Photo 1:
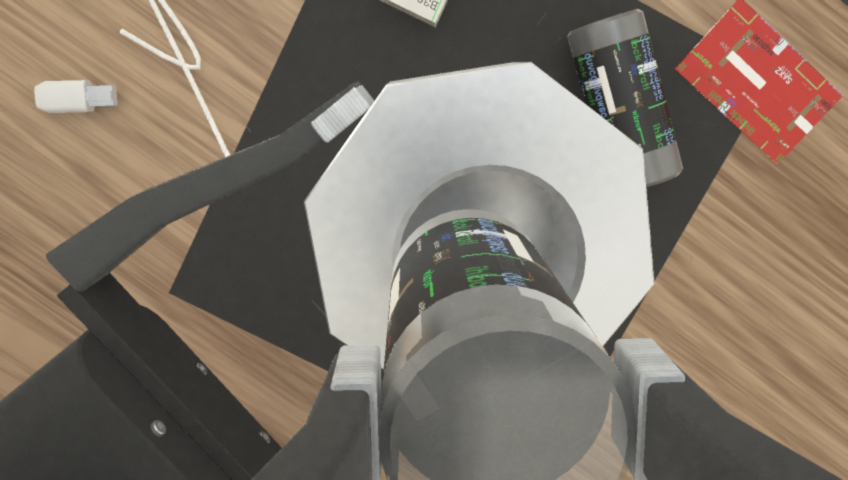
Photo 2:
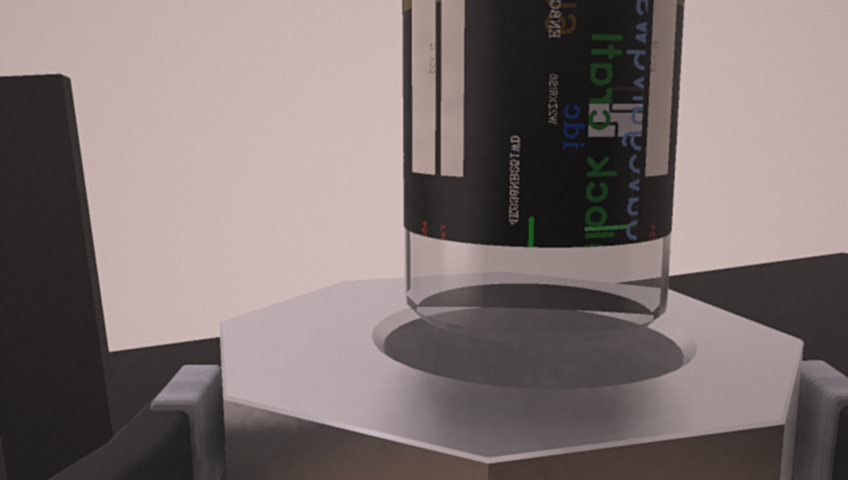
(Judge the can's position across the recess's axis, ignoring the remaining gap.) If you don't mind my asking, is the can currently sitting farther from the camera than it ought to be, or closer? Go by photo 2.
closer
